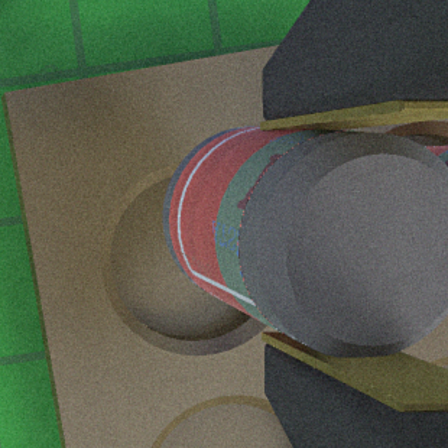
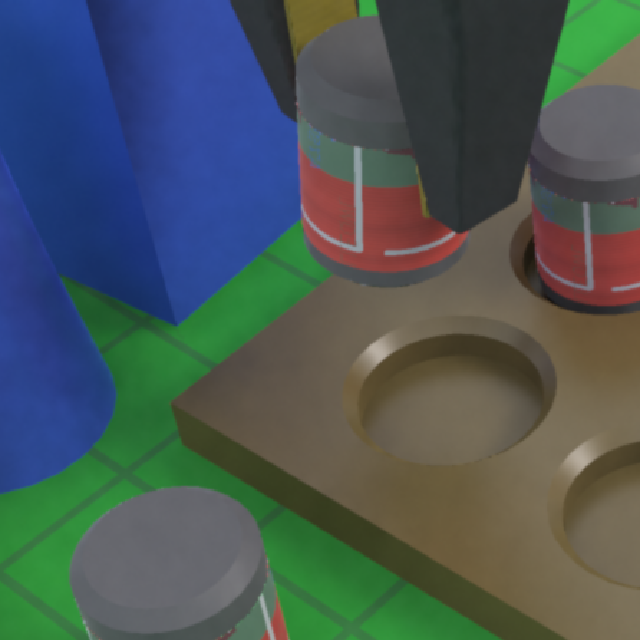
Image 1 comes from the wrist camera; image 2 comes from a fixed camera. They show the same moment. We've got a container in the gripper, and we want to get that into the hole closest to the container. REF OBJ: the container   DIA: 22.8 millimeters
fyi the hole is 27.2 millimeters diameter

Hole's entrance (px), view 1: (197, 258)
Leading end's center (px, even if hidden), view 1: (240, 212)
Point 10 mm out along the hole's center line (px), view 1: (217, 265)
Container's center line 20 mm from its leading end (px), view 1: (321, 234)
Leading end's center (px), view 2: (387, 242)
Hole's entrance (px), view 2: (449, 387)
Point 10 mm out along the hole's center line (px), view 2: (442, 337)
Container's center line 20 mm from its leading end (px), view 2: (386, 124)
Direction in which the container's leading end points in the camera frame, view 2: [-0.08, 0.70, 0.71]
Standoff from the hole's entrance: 23.0 mm
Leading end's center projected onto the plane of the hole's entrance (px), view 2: (406, 363)
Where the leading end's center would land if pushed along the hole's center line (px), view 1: (189, 205)
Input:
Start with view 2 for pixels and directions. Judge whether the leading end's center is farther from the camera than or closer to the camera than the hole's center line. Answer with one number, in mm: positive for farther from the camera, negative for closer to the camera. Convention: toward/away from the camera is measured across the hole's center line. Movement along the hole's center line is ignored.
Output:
6.4
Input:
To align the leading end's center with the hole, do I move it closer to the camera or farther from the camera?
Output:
Closer
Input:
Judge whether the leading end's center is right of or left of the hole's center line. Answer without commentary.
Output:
Left
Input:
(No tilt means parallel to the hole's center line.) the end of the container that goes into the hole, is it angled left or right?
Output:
left
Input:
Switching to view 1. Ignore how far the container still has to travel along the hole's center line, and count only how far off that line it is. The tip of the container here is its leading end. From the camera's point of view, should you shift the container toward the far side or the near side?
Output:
The far side
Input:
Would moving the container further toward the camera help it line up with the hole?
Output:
No
